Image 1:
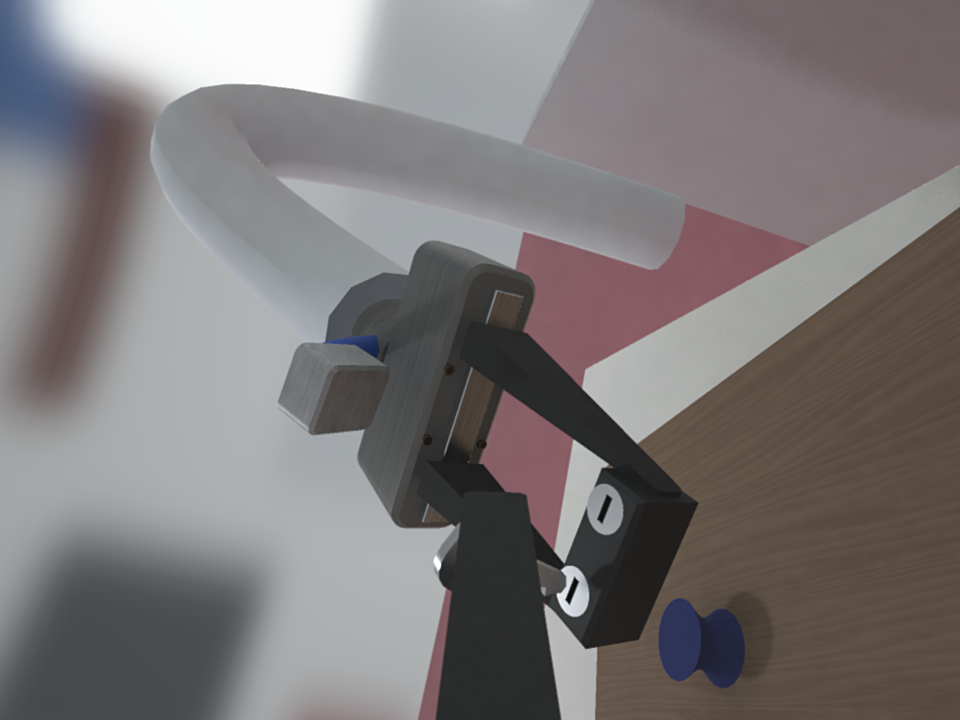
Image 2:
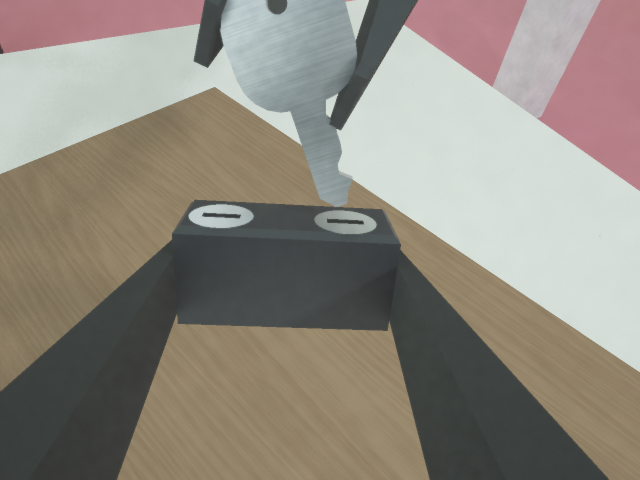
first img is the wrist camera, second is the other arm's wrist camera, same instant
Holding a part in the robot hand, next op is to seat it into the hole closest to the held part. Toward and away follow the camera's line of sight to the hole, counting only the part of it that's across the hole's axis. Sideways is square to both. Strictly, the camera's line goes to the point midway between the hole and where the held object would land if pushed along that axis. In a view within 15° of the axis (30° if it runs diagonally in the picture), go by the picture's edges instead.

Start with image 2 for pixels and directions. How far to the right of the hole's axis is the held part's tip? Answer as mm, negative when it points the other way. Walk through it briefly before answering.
Tip at (341,203), hole at (345,221)
Gap along the axis ≈ 4.5 mm
Pushed straight in, it lands at (339,222)
Its miss has a component of 5.5 px to the left
Scale that way ≈ 4.38 px/mm
Offset = 5.5 / 4.38 = 1.3 mm
So: -1.3
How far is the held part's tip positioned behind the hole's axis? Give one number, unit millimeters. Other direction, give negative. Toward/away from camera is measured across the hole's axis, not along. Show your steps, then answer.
Image 2: tip at (341,203), hole at (345,221)
Image 1: tip at (561,587), hole at (572,590)
Let g be the gap along the axis, d the offset away from image 2's camera, and s the offset to the right in image 2
s ≈ -1.3 mm
In image 2 it looks 3.9 mm out along the axis: 0.93 g + 0.37 d = 3.9
In image 1 it looks -1.2 mm across the axis (down is positive): 0.75 d + 0.66 s = -1.2
Solving: g = 4.4 mm, d = -0.5 mm
So: -0.5
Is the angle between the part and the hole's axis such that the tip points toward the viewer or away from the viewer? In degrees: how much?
4° away
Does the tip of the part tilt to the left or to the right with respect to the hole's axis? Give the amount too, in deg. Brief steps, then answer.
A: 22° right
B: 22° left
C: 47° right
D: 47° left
Tip at (341,203)
30 mm back along its center line: (298,68)
If it were straight, that would be at (355,60)
The difference has a component of 55.6 px to the left
At about 5.05 px/mm, that's 55.6 / 5.05 = 11.0 mm
Its tail end leans asin(11.0 / 30) = 22° that way, so its tip points to the right
So: A
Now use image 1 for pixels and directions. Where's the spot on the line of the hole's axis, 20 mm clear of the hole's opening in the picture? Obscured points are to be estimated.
(519,596)
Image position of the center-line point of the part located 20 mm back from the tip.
(519,568)
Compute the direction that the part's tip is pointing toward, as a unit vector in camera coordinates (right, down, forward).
[0.66, 0.47, 0.58]
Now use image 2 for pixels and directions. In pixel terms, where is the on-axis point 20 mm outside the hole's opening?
(354,134)
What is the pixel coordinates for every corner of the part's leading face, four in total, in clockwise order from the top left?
(336,203), (346,200), (347,203), (336,207)
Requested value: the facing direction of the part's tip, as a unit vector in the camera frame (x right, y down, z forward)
[0.30, 0.86, 0.42]
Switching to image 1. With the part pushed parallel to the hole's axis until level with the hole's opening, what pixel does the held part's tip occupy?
(572,586)
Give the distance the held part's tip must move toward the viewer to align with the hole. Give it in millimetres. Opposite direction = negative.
-0.6
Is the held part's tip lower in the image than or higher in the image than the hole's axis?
Higher
